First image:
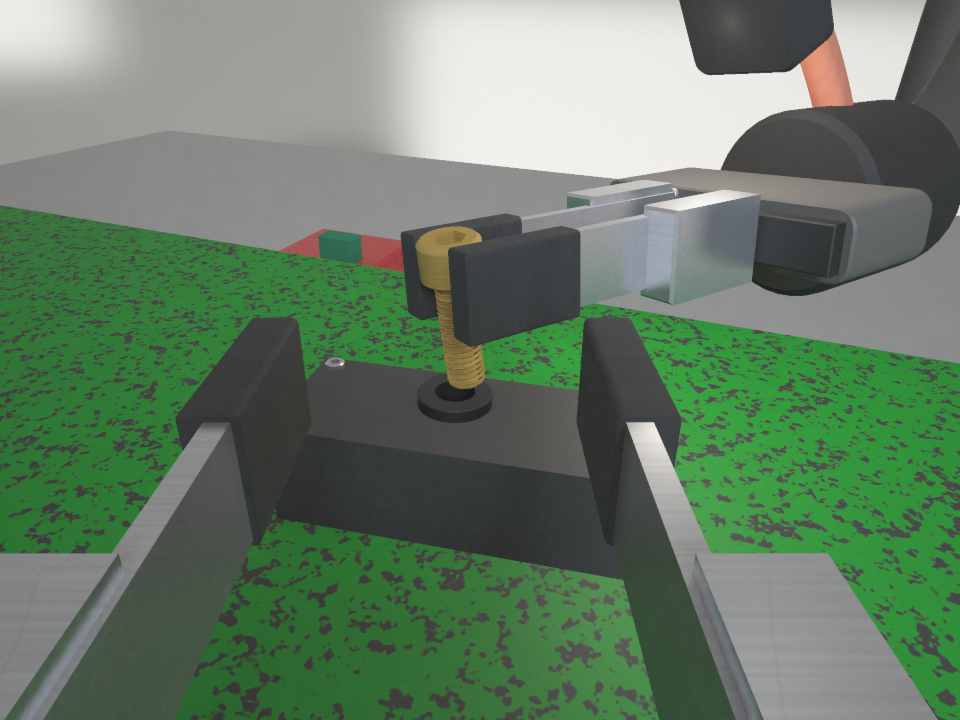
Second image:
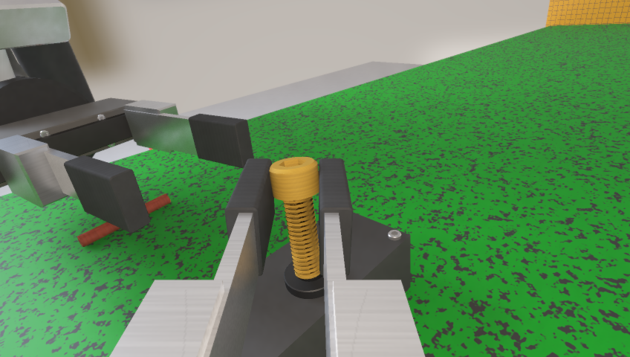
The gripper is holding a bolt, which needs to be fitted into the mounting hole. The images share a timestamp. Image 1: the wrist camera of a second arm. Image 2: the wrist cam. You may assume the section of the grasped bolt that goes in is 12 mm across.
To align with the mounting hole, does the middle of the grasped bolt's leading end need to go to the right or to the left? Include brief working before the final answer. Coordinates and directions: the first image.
Leading end at (466, 379), mounting hole at (455, 391)
Gap along the axis ≈ 3.4 mm
Pushed straight in, it lands at (466, 388)
Its miss has a component of 11.4 px to the right
Scale that way ≈ 3.16 px/mm
Offset = 11.4 / 3.16 = 3.6 mm
Final answer: left
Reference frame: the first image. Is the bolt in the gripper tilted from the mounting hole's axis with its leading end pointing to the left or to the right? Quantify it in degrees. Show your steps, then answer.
Leading end at (466, 379)
30 mm back along its center line: (455, 294)
If it were straight, that would be at (468, 290)
The difference has a component of 12.8 px to the left
At about 3.41 px/mm, that's 12.8 / 3.41 = 3.8 mm
Its top leans asin(3.8 / 30) = 7° that way, so its leading end points to the right
Final answer: right, 7 degrees
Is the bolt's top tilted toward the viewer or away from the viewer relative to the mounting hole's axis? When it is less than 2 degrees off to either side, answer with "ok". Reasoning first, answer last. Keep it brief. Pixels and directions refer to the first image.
Leading end at (466, 379)
30 mm back along its center line: (455, 294)
If it were straight, that would be at (468, 290)
The difference has a component of 2.9 px toward the viewer
At about 1.32 px/mm, that's 2.9 / 1.32 = 2.2 mm
Its top leans asin(2.2 / 30) = 4° that way, so its leading end points away from the viewer
Final answer: toward
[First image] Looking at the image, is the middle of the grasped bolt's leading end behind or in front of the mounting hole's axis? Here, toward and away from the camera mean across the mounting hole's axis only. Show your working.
The first image: leading end at (466, 379), mounting hole at (455, 391)
The second image: leading end at (308, 271), mounting hole at (310, 271)
Let g be the gap along the axis, d the offset away from the first image's camera, and s the offset to the right in the first image
s ≈ 3.6 mm
In the first image it looks 3.8 mm out along the axis: 0.86 g + 0.51 d - 0.01 s = 3.8
In the second image it looks 0.0 mm out along the axis: 0.75 g - 0.41 d - 0.52 s = 0.0
Solving: g = 3.4 mm, d = 1.7 mm
Final answer: behind
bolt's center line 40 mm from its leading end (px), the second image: (295, 182)
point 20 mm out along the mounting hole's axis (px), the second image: (304, 233)
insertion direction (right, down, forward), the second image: [0.12, 0.88, 0.45]
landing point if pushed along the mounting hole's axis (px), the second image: (309, 277)
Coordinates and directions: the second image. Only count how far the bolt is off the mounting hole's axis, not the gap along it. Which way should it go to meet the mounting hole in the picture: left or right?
Right
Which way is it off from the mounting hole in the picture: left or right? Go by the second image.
Left
